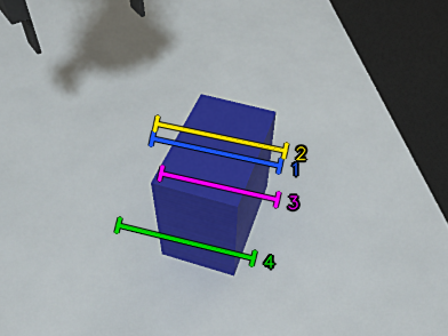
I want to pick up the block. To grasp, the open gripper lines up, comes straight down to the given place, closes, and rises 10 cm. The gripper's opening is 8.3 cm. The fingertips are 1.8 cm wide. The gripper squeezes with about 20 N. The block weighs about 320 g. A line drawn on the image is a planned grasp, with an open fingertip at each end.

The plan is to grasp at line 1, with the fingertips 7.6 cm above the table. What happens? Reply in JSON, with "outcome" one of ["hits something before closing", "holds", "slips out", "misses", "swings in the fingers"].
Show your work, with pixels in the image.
Open fingertips: (152, 138) and (279, 165)
Way in: clear.
The fingers overlap it by 0.3 cm from their tips.
Width at the pads: 5.3 cm
Once gripped, the pads press on it head-on.
Weight: about 320 g
Center of mass: (217, 184), 0.4 cm horizontally from the middle of where it's gripped
The pads can hold that.
Answer: {"outcome": "holds"}
